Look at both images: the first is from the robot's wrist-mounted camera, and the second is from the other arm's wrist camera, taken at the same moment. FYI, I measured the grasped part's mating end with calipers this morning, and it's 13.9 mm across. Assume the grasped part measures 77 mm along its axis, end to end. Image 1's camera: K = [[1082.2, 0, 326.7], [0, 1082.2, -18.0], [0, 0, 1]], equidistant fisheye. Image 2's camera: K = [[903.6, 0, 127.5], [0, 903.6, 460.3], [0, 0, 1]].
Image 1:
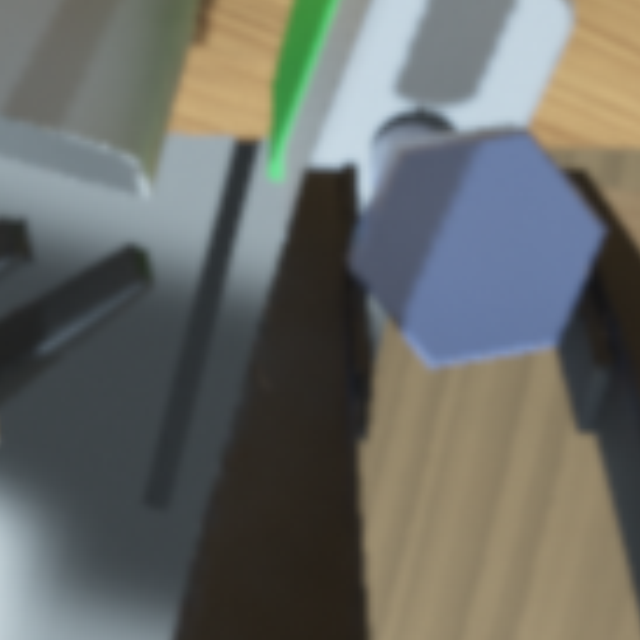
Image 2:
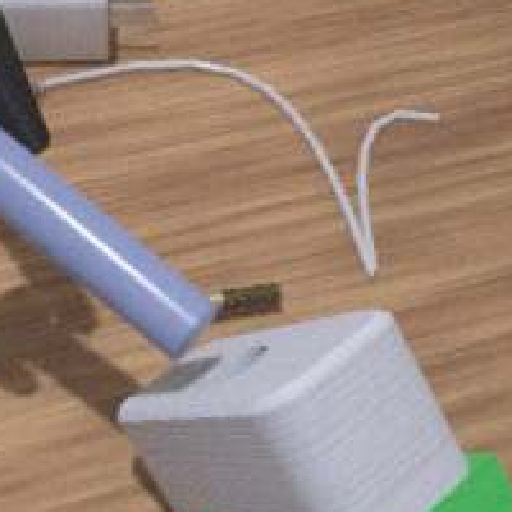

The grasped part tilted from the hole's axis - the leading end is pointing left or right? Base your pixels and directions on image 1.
left
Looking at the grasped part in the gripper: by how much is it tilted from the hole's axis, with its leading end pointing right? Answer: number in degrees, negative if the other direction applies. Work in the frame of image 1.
-4
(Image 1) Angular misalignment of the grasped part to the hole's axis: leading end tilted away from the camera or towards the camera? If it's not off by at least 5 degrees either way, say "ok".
away
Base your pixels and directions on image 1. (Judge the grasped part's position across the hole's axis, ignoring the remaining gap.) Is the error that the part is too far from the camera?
No
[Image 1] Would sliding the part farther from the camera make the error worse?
No
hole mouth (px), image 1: (416, 148)
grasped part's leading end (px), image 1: (411, 167)
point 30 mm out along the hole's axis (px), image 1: (435, 257)
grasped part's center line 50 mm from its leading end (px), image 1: (446, 210)
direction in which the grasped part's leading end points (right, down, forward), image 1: [-0.01, 0.07, 1.00]
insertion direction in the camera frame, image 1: [-0.02, -0.40, 0.92]
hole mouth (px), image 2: (232, 366)
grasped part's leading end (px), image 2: (195, 333)
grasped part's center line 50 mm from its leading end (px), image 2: (7, 179)
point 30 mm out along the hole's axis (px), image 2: (155, 232)
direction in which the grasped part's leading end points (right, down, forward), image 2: [0.75, 0.65, -0.13]
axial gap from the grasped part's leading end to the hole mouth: 9 mm
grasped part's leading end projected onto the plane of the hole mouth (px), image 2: (218, 374)
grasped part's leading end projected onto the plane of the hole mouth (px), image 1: (406, 137)
